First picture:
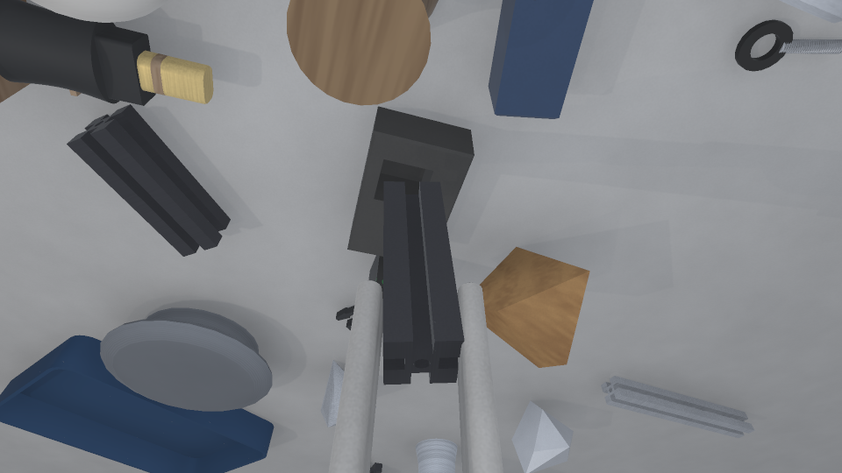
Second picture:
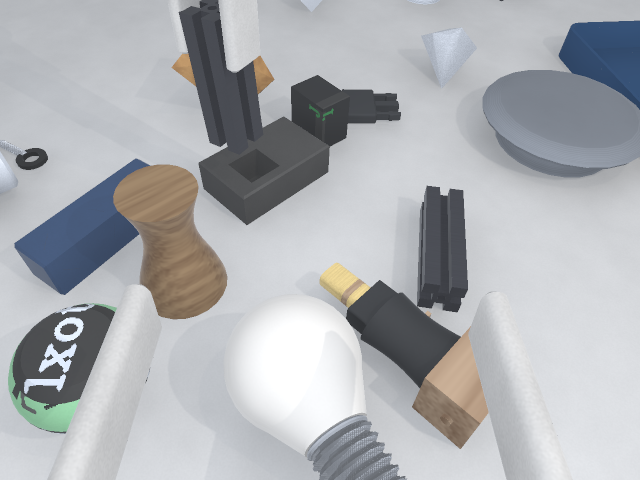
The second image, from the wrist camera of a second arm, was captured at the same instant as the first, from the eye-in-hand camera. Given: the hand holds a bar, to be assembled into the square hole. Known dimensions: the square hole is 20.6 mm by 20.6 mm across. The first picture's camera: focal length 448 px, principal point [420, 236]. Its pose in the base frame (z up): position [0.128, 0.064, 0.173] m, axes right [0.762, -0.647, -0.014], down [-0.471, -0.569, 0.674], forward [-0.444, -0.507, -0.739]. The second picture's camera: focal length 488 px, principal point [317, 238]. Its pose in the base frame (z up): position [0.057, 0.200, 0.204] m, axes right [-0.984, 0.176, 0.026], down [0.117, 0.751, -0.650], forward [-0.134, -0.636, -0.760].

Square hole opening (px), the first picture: [402, 185]
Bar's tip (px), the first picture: [411, 203]
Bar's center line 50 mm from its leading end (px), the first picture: [418, 311]
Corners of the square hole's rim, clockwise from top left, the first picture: [383, 159], [433, 170], [420, 209], [373, 198]
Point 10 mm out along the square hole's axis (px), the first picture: [401, 200]
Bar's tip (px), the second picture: [236, 138]
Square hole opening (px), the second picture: [254, 165]
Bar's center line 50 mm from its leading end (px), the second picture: [219, 46]
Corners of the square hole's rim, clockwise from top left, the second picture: [228, 164], [256, 148], [279, 165], [251, 182]
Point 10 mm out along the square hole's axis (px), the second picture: [252, 151]
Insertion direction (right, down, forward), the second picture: [-0.03, 0.65, 0.76]
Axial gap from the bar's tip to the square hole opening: 21.4 mm
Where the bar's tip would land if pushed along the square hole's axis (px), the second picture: [240, 169]
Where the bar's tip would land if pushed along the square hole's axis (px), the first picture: [412, 171]

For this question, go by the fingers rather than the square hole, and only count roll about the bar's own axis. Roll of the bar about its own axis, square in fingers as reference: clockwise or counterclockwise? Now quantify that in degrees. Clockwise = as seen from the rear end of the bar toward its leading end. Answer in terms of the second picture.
Clockwise, 2°

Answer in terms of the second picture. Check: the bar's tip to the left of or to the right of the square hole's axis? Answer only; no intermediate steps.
Left

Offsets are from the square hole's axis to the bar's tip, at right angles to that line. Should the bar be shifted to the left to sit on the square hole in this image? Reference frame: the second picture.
No

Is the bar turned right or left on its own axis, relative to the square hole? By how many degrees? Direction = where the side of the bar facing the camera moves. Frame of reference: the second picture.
Right, 12°

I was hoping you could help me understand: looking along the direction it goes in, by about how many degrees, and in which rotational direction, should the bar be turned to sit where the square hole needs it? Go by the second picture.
12° clockwise

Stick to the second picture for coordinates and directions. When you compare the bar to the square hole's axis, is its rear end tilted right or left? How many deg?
Left, 3°

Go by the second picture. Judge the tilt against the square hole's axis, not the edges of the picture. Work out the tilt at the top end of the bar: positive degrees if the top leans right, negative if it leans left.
-3°

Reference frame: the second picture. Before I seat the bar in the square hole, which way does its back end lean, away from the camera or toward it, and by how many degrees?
Away from the camera, by 3 degrees.

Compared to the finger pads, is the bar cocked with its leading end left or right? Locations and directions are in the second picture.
Right

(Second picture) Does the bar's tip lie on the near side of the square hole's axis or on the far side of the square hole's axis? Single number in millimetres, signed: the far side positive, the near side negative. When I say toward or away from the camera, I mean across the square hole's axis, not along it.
-2.8

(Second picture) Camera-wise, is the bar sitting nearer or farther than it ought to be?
nearer

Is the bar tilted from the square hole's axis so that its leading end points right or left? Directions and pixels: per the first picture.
Left
